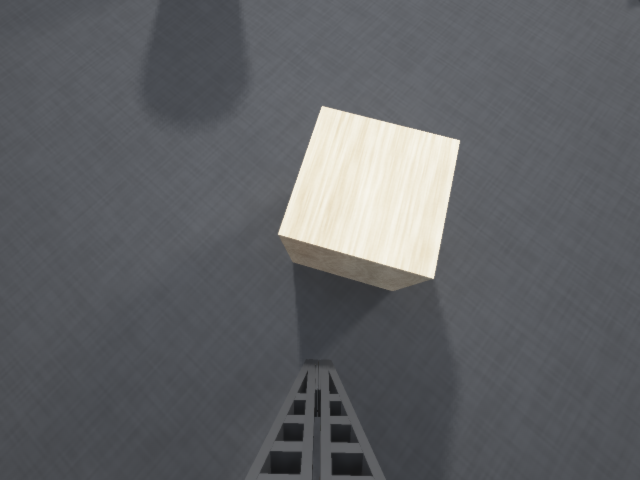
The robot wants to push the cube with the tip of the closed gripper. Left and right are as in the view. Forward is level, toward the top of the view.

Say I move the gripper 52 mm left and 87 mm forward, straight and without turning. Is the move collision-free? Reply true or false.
true

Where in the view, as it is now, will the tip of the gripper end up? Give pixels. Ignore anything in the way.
(225, 202)

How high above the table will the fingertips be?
28 mm

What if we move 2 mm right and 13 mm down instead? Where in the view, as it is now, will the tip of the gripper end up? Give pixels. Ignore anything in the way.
(322, 367)
